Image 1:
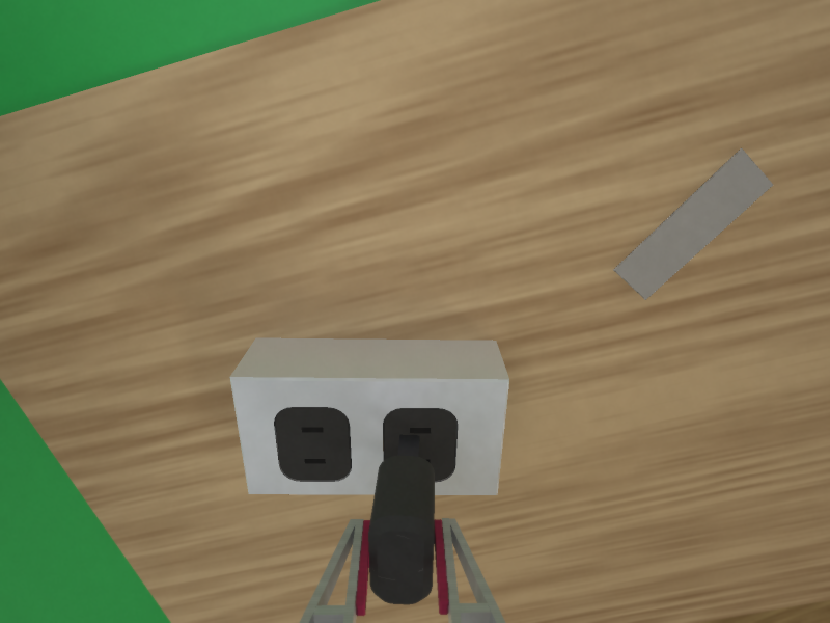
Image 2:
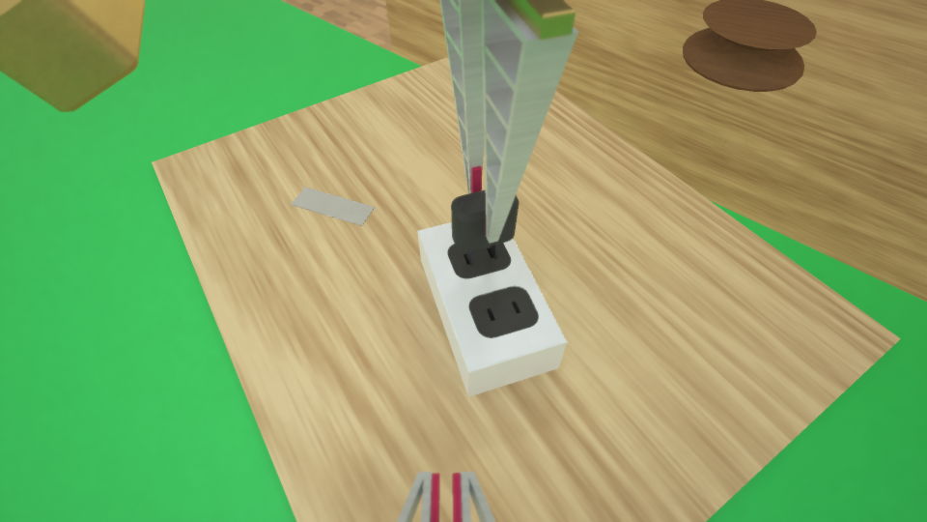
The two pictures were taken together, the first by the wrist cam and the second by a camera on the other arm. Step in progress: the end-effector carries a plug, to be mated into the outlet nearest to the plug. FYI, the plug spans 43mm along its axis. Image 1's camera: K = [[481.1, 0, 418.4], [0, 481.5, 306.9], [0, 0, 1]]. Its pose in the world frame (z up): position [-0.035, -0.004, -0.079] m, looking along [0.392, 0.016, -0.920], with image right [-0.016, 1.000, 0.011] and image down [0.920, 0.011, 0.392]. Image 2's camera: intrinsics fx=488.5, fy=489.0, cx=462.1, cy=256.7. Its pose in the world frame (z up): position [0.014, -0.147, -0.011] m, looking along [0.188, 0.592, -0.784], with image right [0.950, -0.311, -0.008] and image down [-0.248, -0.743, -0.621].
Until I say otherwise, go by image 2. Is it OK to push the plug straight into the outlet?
No. Swing the plug's back end 2° farther from the camera, pivoting on its tip. Move the plug 1.6 mm left and 3.0 mm farther from the camera. Then guide it straight in.

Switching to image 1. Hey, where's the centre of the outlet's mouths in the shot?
(419, 446)

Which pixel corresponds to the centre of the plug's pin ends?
(409, 452)

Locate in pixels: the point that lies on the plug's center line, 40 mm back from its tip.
(401, 559)

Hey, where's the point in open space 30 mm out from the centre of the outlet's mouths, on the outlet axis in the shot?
(421, 519)

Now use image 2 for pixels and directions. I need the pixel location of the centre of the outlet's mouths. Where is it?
(479, 256)

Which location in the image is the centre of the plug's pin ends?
(482, 257)

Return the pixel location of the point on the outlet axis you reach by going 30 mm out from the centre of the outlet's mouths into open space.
(480, 215)

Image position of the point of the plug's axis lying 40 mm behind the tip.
(485, 204)

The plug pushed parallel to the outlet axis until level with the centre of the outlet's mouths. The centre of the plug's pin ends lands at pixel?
(481, 260)

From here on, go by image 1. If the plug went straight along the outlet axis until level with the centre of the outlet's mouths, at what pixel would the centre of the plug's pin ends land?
(409, 447)

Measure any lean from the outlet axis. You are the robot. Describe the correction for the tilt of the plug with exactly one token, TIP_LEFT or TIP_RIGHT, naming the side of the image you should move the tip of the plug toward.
TIP_LEFT

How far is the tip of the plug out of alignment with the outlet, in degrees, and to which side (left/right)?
3 degrees, right
